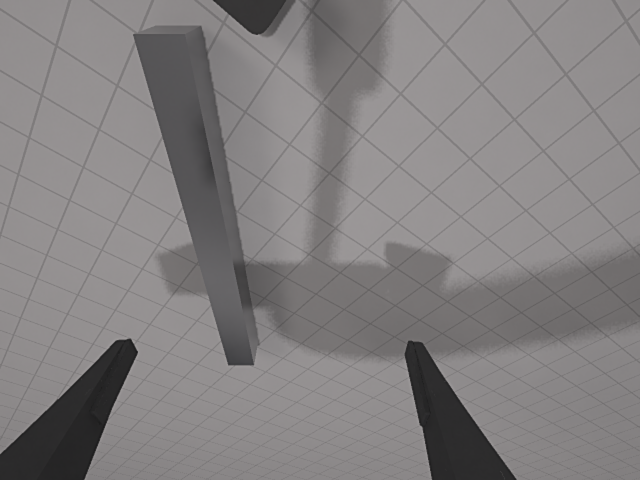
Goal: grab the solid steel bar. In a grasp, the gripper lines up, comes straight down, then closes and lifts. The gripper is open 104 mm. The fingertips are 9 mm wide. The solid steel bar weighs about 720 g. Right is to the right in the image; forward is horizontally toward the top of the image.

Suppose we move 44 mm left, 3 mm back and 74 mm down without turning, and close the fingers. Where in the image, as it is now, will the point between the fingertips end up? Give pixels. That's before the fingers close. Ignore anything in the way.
(206, 234)

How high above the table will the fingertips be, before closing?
14 mm

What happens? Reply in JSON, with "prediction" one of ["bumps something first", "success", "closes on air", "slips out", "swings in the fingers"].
{"prediction": "success"}

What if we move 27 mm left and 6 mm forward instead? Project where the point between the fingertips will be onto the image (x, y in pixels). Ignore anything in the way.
(198, 335)

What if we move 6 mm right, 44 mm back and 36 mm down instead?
(296, 337)

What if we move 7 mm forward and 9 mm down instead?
(272, 314)

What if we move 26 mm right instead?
(338, 346)
